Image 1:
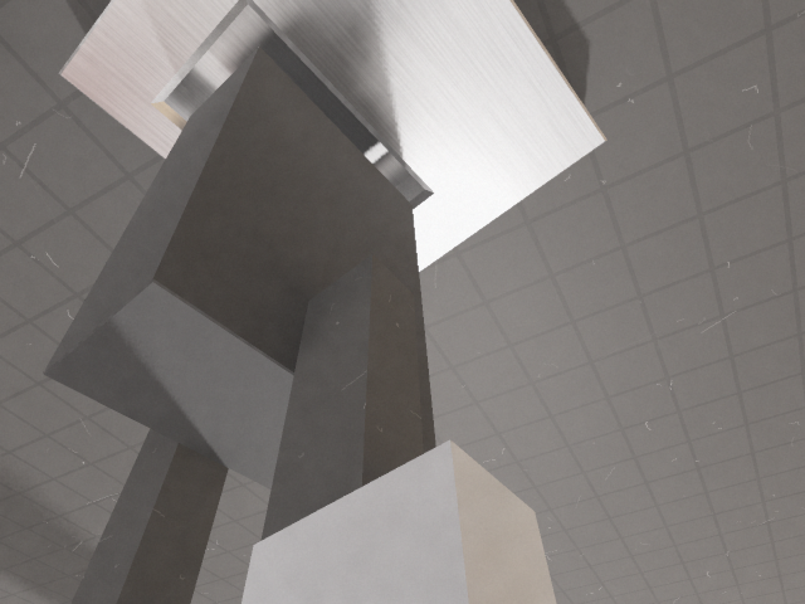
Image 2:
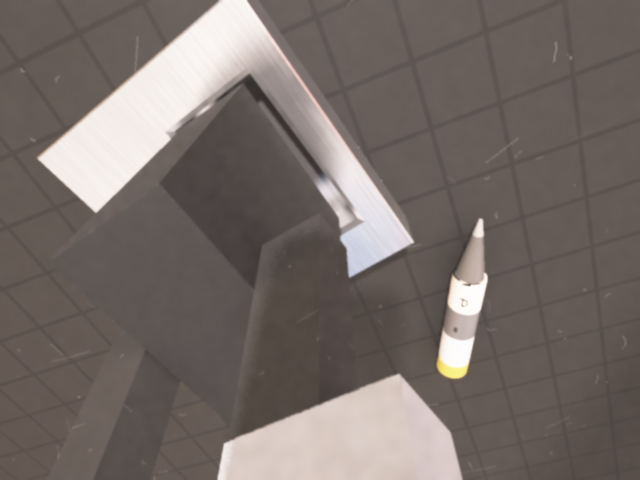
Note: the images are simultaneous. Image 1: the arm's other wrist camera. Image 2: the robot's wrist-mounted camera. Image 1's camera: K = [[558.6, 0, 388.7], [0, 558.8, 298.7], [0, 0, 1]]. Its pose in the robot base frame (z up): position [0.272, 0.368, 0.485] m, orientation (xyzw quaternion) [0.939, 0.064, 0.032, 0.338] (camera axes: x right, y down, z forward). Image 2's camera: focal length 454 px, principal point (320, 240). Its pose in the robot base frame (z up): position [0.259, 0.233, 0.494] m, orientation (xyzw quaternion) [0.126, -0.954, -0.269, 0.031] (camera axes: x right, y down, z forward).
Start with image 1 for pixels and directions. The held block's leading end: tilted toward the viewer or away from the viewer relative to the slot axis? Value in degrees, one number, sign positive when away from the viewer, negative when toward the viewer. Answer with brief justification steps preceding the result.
If it were straight, the held block would be seen about 27° from end-on
It's seen about 29° from end-on
Its rear end leans 29 - 27 = 2° away from the viewer, so its leading end points toward the viewer
Answer: -2

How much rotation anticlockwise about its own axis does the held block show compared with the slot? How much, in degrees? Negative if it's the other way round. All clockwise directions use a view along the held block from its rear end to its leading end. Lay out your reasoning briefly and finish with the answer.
Across its leading end, its midline runs from (223, 82) to (377, 229)
Matched to the slot, that would run from (221, 84) to (379, 228)
So it's rolled about 1° clockwise
Answer: -1

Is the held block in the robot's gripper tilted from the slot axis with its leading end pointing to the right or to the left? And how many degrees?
Left, 1 degree

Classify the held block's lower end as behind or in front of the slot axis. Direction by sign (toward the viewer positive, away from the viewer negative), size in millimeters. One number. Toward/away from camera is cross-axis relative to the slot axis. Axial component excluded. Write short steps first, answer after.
Image 1: leading end at (308, 163), slot at (301, 151)
Image 2: leading end at (264, 174), slot at (270, 179)
Let g be the gap along the axis, d the offset away from image 1's camera, and s the offset to the right in image 1
s ≈ 2.6 mm
In image 1 it looks 2.6 mm out along the axis: 0.44 g + 0.9 d - 0.02 s = 2.6
In image 2 it looks -0.8 mm out along the axis: 0.42 g - 0.9 d - 0.12 s = -0.8
Solving: g = 2.5 mm, d = 1.7 mm
Answer: -1.7

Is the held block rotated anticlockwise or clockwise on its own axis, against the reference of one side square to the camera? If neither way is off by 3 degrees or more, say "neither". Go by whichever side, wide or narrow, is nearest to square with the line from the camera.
Clockwise

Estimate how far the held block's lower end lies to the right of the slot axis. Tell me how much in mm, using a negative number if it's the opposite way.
2.6

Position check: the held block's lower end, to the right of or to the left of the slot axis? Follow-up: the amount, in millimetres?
Right, 2.6 mm
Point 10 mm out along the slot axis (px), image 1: (296, 168)
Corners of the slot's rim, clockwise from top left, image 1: (246, 6), (425, 192), (341, 257), (161, 104)
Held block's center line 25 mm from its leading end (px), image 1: (298, 216)
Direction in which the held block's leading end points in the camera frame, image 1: [-0.02, -0.67, 0.74]
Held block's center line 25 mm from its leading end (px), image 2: (254, 205)
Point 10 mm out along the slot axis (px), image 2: (267, 191)
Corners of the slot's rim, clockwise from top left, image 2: (172, 133), (248, 74), (358, 220), (287, 262)
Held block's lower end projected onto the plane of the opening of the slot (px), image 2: (265, 172)
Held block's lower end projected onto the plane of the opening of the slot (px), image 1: (309, 159)

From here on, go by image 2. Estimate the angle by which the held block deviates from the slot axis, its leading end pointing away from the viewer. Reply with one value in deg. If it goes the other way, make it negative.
2

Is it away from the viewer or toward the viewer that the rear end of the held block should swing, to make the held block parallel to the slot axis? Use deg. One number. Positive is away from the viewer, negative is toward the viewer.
2
